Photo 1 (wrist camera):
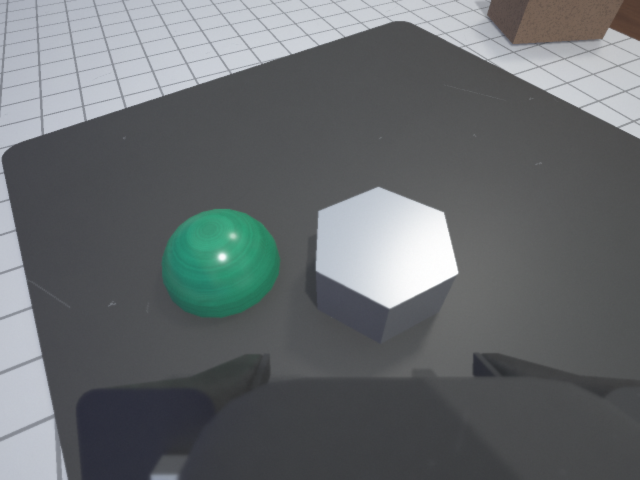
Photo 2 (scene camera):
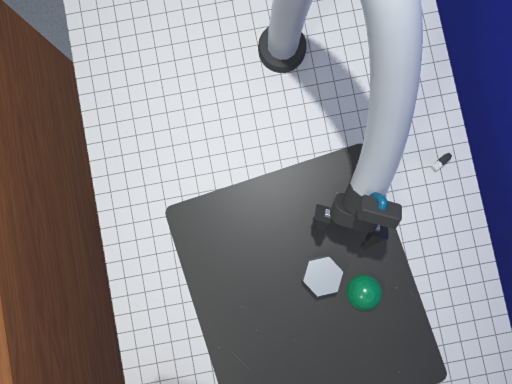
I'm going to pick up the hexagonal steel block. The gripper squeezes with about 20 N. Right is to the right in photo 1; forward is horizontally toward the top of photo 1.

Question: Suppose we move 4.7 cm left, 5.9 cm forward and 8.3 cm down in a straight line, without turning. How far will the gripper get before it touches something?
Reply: About 5.2 cm
